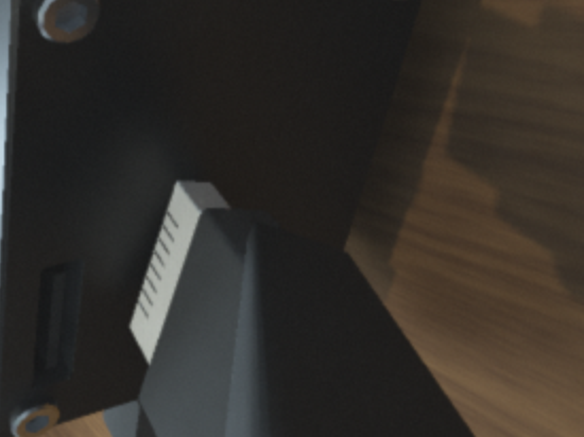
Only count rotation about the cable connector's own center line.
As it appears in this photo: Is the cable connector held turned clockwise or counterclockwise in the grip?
counterclockwise
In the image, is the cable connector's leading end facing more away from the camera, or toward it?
away
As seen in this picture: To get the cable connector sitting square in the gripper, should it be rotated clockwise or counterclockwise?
clockwise
